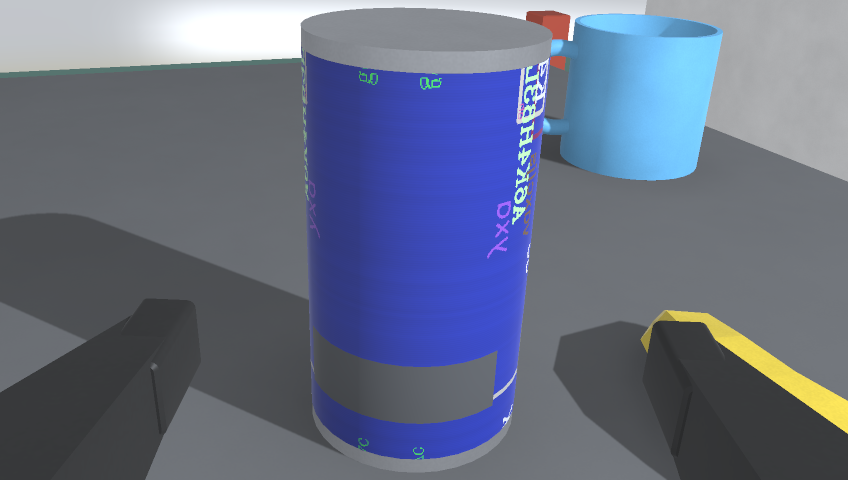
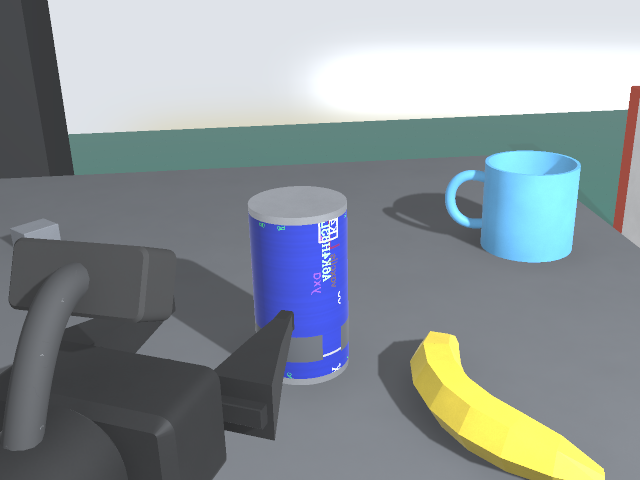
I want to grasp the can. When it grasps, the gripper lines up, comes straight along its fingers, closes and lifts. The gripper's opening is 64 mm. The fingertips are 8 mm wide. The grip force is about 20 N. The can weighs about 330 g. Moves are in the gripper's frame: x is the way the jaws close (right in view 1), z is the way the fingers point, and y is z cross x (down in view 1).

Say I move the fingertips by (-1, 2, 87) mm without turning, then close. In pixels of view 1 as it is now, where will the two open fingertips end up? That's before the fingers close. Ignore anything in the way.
(296, 151) and (554, 162)

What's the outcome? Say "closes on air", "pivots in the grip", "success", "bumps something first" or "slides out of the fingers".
slides out of the fingers
